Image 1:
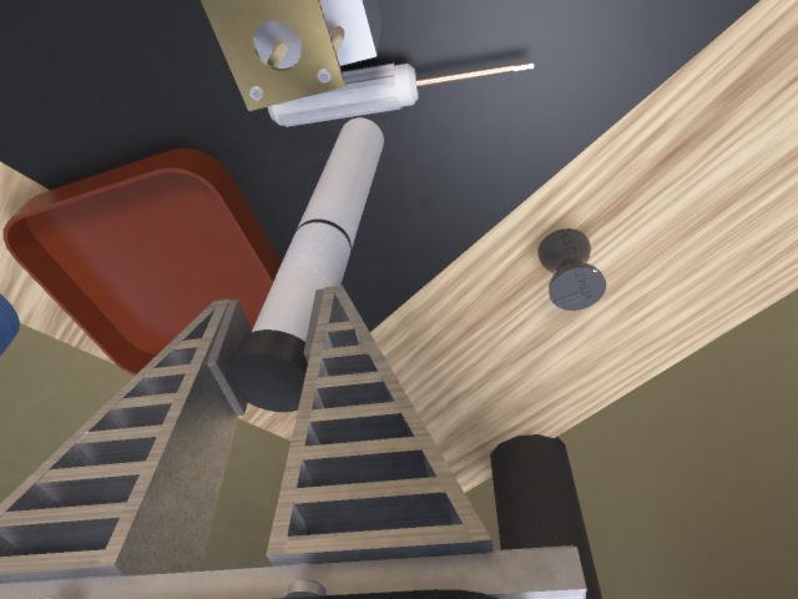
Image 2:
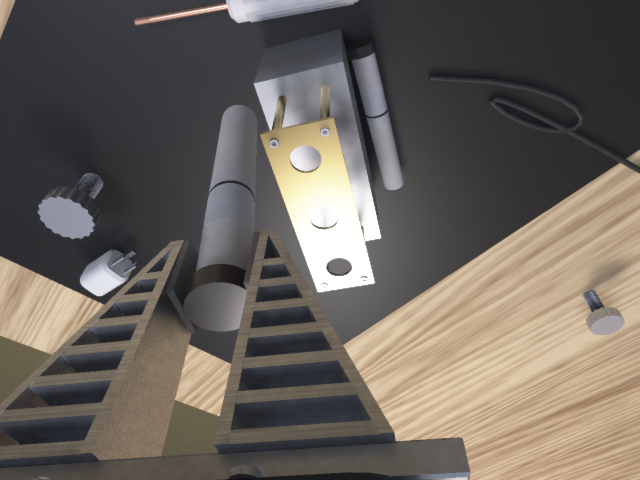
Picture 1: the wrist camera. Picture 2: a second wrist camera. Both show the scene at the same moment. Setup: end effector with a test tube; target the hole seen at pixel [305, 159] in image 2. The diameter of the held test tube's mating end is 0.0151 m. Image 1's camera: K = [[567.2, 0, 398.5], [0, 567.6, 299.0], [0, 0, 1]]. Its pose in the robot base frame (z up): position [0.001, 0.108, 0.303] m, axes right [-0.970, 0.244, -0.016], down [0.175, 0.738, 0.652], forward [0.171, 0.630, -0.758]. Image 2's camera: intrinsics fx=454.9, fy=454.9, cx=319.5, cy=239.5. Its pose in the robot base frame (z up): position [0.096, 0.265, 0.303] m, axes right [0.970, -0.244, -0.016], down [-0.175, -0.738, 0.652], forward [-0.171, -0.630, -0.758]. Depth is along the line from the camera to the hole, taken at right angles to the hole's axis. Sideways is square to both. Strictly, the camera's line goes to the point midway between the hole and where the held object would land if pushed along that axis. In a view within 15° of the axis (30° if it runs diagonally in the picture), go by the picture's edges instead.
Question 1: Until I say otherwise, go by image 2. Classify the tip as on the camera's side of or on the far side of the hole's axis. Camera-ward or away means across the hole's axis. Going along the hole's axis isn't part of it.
Camera's side

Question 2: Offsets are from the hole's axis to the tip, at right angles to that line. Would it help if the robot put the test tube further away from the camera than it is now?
Yes

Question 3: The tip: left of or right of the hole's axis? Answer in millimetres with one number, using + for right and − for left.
-33

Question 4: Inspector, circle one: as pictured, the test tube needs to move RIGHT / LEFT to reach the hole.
Right

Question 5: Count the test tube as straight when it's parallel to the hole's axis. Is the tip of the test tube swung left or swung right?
It's swung left.

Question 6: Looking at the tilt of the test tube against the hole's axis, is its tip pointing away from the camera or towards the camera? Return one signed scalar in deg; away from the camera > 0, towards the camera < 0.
3

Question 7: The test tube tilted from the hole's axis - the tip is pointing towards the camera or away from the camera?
Away
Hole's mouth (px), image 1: [277, 46]
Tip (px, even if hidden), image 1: [362, 137]
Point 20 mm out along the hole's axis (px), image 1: [265, 67]
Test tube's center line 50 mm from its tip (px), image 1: [332, 219]
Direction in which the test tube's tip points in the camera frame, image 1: [0.12, -0.66, 0.74]
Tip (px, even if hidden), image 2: [239, 120]
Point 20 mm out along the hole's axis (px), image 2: [303, 182]
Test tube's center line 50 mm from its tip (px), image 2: [233, 181]
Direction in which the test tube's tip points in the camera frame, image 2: [-0.09, -0.63, 0.77]
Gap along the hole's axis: 12 mm
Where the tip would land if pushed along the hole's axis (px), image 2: [243, 108]
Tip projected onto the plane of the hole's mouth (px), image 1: [364, 123]
